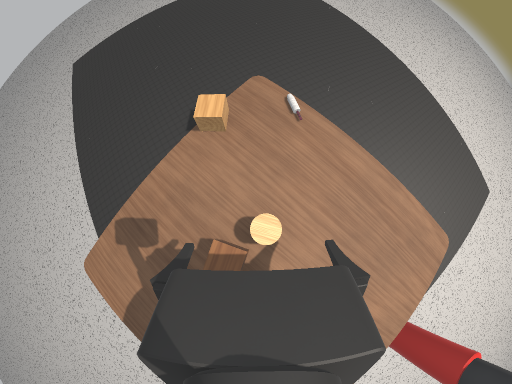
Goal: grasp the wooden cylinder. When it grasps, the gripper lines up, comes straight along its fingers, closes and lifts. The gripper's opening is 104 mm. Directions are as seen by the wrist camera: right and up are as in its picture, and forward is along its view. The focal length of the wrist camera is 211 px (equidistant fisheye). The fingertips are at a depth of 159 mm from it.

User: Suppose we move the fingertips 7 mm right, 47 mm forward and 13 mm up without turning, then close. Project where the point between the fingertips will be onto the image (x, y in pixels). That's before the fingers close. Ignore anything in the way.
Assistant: (265, 220)

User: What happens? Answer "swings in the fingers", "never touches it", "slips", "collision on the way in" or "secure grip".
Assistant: secure grip

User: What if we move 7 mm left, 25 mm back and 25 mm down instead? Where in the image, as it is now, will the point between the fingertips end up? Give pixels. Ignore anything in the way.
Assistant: (249, 288)

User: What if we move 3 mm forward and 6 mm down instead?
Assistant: (259, 251)
